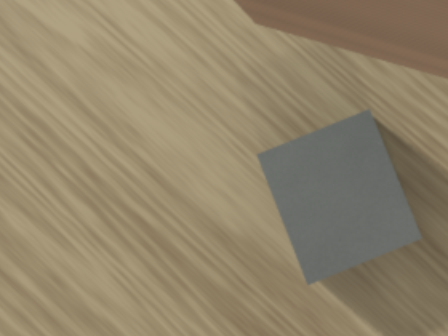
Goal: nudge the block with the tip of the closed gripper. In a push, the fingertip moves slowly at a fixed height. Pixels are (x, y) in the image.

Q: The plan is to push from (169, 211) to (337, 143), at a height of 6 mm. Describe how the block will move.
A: It slides, and turns clockwise by about 45° (seen from above).
